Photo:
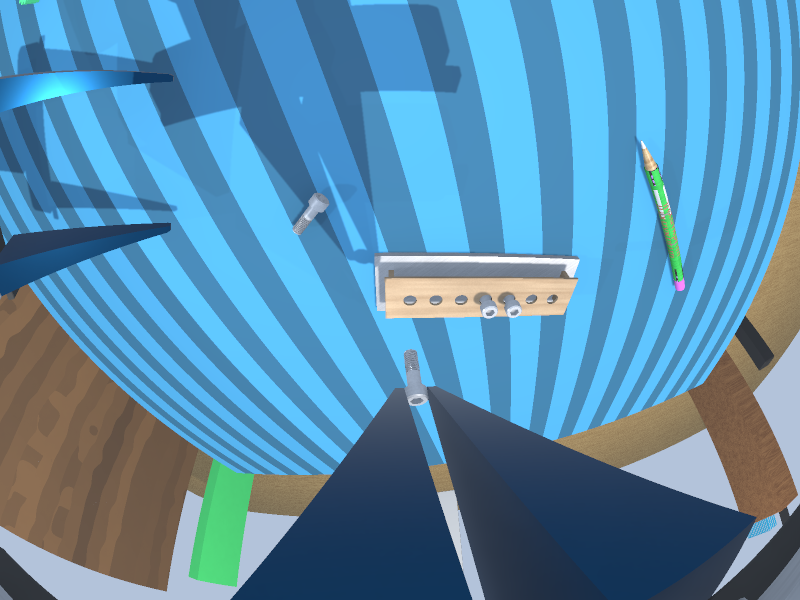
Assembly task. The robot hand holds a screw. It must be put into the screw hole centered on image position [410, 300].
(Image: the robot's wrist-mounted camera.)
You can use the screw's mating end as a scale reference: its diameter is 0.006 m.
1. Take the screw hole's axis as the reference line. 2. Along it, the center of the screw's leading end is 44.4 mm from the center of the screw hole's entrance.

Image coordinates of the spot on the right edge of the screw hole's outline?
(416, 300)
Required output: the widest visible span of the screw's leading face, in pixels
13 px
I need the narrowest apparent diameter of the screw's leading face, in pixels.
8 px
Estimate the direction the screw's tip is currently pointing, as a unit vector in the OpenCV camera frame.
[-0.08, -0.69, 0.72]
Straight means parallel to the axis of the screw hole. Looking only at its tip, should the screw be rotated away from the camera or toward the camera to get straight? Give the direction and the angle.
Away from the camera, 3°
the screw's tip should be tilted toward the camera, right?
no
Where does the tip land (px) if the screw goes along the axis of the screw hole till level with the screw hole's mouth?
(406, 288)
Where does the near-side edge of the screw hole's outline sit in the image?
(409, 295)
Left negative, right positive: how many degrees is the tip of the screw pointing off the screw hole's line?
-4°
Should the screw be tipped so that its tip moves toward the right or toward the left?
Its tip should move toward the right.
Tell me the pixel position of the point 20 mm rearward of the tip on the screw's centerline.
(415, 393)
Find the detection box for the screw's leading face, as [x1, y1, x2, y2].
[403, 348, 416, 356]
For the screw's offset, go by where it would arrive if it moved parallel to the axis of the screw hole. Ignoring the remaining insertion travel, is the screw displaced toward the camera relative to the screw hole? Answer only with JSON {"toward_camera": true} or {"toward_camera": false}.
{"toward_camera": true}
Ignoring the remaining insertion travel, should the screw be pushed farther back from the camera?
Yes.
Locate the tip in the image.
(410, 353)
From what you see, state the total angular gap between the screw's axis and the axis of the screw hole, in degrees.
5°
